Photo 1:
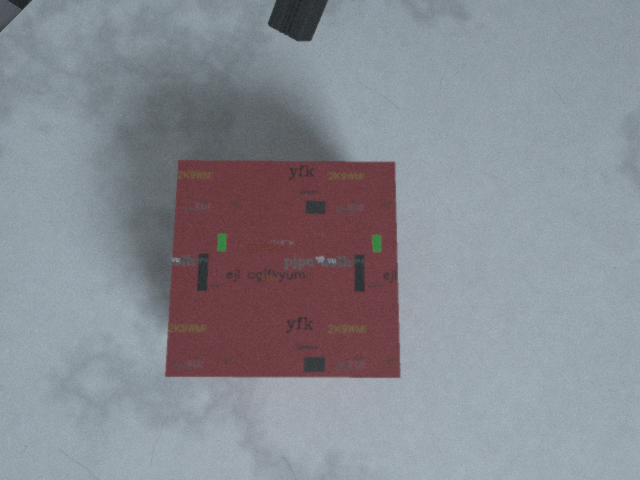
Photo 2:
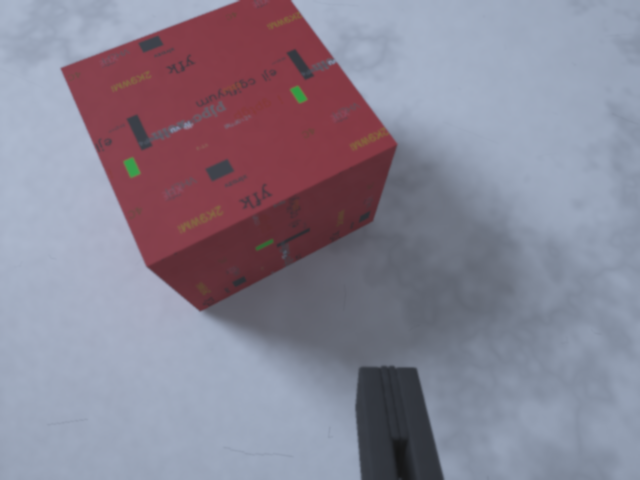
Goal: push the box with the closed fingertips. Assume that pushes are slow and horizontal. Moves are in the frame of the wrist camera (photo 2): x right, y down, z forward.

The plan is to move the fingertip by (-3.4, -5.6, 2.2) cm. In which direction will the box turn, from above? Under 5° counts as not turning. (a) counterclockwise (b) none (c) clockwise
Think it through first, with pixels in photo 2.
The push goes from (384, 386) to (257, 168).
In photo 2, it goes mostly up.
The center of mass is at (238, 155). Projected to the push's height, it's at (227, 120).
The push's line passes through the center of mass.
Pushing up, through the center of mass, slides it with almost no turn.
Answer: b
